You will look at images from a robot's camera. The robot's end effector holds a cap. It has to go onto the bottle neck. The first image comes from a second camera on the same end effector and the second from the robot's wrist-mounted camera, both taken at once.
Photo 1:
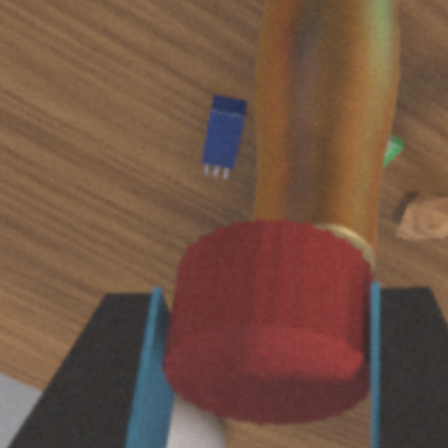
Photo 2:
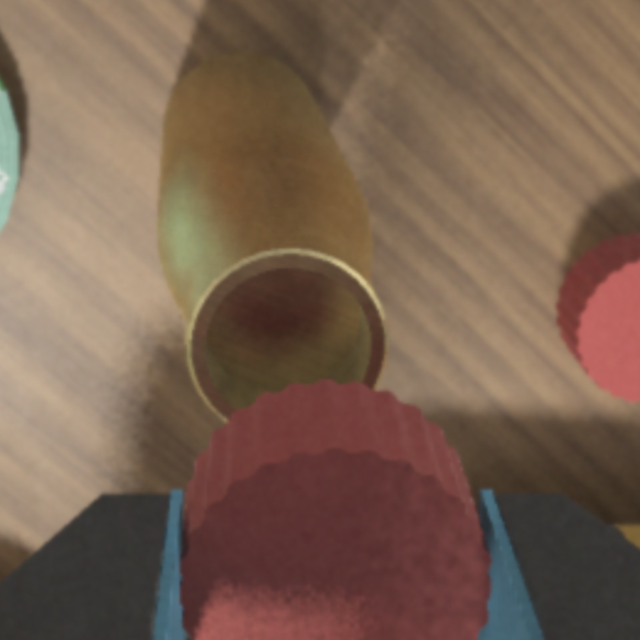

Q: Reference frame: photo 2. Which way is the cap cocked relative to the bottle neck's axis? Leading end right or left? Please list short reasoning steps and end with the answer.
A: Leading end at (326, 511)
10 mm back along its center line: (331, 557)
If it were straight, that would be at (336, 556)
The difference has a component of 5.4 px left
At about 10.4 px/mm, that's 5.4 / 10.4 = 0.5 mm
Its back end leans asin(0.5 / 10) = 3° that way, so its leading end points right
So: right
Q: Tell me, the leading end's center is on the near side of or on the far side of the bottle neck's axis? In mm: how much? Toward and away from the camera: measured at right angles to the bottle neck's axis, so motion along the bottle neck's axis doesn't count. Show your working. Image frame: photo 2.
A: Photo 2: leading end at (326, 511), bottle neck at (288, 348)
Photo 1: leading end at (275, 280), bottle neck at (311, 263)
Let g be the gap along the axis, d the offset away from photo 2's camera, and s the offset to the right in photo 2
s ≈ 0.3 mm
In photo 2 it looks 17.2 mm out along the axis: 0.33 g + 0.94 d = 17.2
In photo 1 it looks 3.0 mm out along the axis: 0.82 g - 0.54 d + 0.2 s = 3.0
Solving: g = 12.7 mm, d = 13.8 mm
So: 13.8 mm to the far side
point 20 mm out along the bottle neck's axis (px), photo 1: (300, 367)
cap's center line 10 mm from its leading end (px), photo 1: (271, 338)
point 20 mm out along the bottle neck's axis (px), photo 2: (303, 417)
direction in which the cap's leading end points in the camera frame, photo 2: [0.00, -0.40, 0.92]
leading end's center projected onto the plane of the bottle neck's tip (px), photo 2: (315, 462)
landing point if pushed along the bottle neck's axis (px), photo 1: (283, 213)
